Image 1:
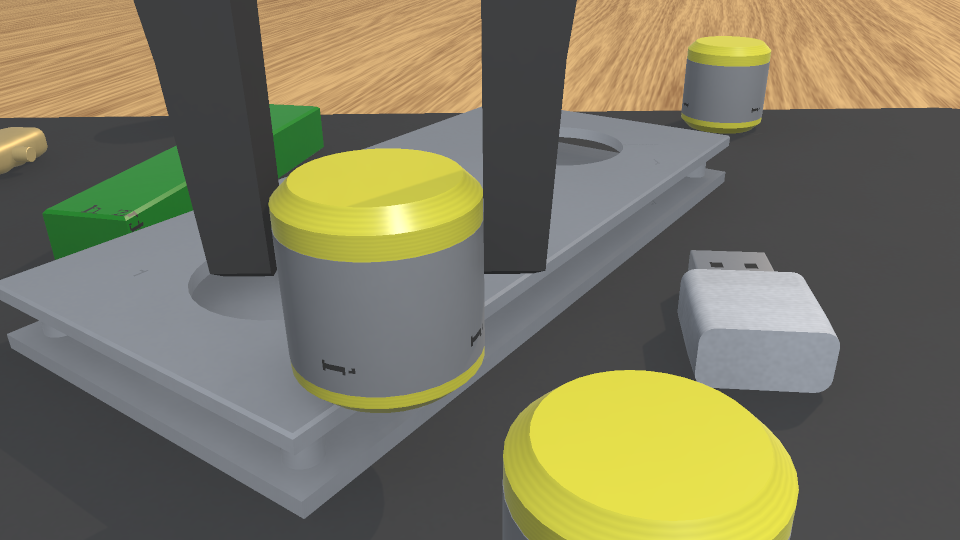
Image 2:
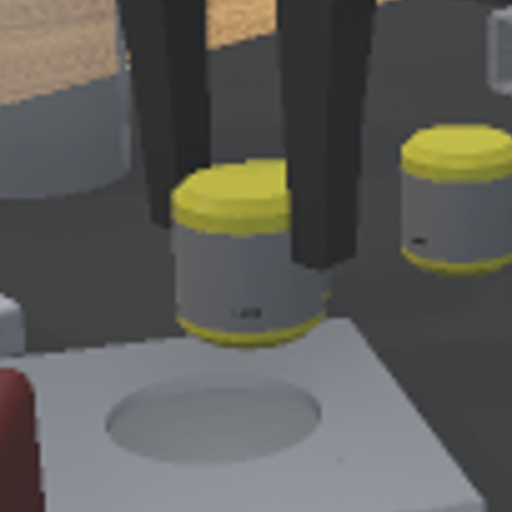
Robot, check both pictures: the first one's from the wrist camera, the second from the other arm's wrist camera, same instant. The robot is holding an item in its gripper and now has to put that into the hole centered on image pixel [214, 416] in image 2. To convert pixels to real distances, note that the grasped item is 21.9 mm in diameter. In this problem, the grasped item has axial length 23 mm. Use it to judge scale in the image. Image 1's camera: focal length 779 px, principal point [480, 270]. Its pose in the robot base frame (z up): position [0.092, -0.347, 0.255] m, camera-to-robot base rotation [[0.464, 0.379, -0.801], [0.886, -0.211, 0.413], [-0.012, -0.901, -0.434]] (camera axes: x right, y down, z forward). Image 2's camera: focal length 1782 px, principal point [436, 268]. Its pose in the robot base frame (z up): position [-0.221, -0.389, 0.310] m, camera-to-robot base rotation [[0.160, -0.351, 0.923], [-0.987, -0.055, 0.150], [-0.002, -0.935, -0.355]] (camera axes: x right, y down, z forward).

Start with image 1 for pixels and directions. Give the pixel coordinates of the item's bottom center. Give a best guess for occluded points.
[390, 366]
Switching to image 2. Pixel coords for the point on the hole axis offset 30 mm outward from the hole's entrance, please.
[203, 207]
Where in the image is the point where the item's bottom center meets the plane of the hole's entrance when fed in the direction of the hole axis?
[251, 328]
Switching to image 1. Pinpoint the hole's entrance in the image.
[292, 271]
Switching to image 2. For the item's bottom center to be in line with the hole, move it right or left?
left
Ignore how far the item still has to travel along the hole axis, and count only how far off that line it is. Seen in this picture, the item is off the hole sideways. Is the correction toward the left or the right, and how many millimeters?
Toward the left, 6 mm
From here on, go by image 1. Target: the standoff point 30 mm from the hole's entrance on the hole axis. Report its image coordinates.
[265, 62]
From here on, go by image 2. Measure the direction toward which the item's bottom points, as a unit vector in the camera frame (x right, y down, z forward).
[0.00, 0.94, 0.35]
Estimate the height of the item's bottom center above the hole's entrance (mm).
0
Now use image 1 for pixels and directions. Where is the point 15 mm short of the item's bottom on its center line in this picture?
[381, 247]
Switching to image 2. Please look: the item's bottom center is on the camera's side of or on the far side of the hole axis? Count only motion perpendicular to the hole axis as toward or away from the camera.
far side
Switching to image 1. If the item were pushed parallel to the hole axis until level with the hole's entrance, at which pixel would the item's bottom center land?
[390, 367]
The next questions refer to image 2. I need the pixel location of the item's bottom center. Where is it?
[251, 326]
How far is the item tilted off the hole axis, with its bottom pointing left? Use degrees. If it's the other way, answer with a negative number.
0
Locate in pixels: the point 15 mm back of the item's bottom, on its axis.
[248, 233]
